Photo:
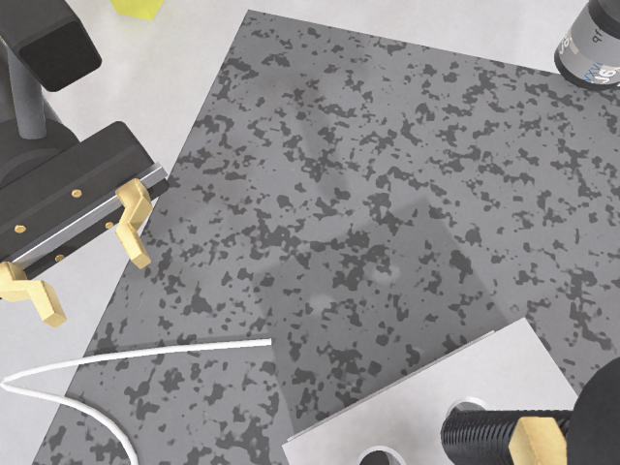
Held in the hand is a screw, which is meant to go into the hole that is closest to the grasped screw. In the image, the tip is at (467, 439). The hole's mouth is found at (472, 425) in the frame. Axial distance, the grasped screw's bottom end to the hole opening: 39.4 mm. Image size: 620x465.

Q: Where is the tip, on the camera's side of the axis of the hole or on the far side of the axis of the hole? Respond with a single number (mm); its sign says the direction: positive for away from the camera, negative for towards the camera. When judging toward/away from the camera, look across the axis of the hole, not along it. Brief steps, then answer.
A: Tip at (467, 439), hole at (472, 425)
Gap along the axis ≈ 39.4 mm
Pushed straight in, it lands at (437, 432)
Its miss has a component of 34.8 px towards the camera
Scale that way ≈ 2.29 px/mm
Offset = 34.8 / 2.29 = 15.2 mm
Final answer: -15.2
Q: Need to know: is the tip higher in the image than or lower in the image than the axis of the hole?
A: Lower
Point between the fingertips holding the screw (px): (589, 435)
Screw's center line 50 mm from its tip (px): (532, 452)
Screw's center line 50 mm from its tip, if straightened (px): (533, 454)
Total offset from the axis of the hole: 16.1 mm
